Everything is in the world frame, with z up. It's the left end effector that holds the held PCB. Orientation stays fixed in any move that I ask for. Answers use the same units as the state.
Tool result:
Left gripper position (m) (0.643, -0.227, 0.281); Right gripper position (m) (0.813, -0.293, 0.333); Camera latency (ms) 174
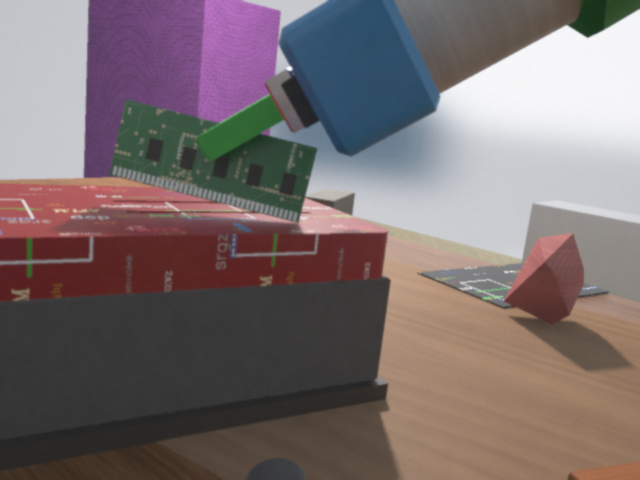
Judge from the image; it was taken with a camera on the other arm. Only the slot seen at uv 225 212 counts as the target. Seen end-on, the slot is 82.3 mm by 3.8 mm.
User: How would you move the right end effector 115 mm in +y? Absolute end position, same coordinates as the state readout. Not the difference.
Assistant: (0.813, -0.178, 0.333)
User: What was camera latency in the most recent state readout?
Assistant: 174 ms
